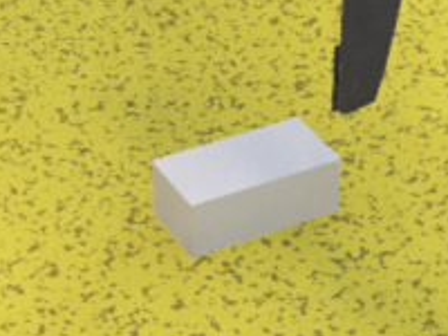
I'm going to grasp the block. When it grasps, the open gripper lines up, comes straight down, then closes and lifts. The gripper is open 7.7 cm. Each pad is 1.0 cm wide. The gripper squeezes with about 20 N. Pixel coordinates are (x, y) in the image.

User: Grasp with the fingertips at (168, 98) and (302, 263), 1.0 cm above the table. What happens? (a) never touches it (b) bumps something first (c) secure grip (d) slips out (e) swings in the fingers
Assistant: c
